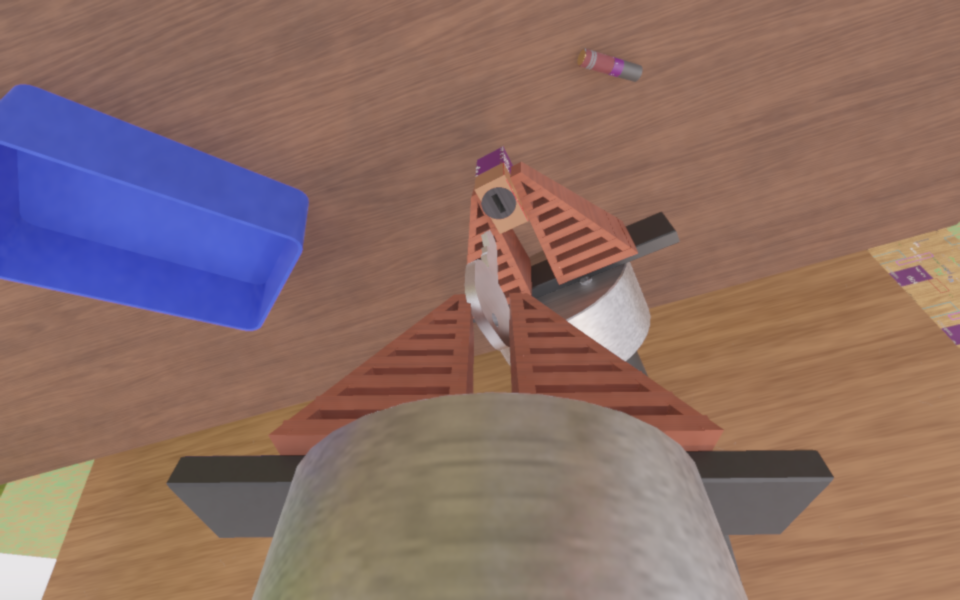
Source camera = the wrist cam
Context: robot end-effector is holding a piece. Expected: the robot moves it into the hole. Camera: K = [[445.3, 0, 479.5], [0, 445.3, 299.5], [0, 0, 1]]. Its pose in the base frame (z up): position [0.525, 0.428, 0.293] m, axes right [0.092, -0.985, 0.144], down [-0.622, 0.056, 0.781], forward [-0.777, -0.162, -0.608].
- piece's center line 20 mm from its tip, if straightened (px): (488, 265)
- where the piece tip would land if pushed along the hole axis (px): (489, 203)
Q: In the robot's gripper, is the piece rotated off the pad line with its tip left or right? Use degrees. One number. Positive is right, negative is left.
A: 0
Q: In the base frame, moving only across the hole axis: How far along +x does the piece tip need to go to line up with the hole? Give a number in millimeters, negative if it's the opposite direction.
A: +0.4
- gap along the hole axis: 24.0 mm
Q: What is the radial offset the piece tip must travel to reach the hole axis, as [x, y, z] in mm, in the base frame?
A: [0.4, -3.6, 0.6]
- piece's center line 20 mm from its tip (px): (489, 267)
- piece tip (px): (488, 234)
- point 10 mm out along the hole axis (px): (498, 215)
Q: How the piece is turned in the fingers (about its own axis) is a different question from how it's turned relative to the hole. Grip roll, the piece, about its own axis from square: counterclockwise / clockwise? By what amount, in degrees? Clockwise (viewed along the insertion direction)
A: 26° counterclockwise
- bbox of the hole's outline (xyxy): [490, 193, 506, 213]
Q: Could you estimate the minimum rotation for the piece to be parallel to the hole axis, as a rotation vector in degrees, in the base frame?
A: [-1, 2, 0]
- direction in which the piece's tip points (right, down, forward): [0.01, -0.65, 0.76]
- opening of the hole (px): (498, 203)
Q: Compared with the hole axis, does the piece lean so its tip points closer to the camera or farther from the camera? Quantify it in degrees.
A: 2° closer
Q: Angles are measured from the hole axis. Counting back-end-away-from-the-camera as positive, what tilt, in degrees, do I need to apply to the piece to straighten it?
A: -2 degrees
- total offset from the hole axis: 3.7 mm
